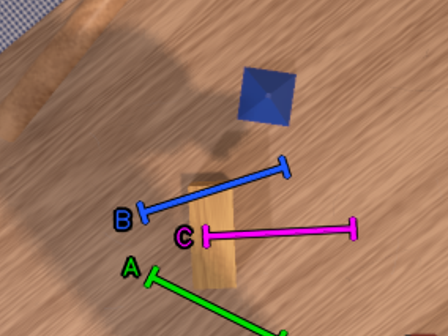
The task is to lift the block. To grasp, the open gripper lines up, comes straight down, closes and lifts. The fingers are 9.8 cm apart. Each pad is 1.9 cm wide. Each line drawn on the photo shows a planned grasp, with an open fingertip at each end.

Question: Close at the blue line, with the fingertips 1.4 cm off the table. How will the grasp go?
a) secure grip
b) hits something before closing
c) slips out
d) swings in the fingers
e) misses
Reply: a
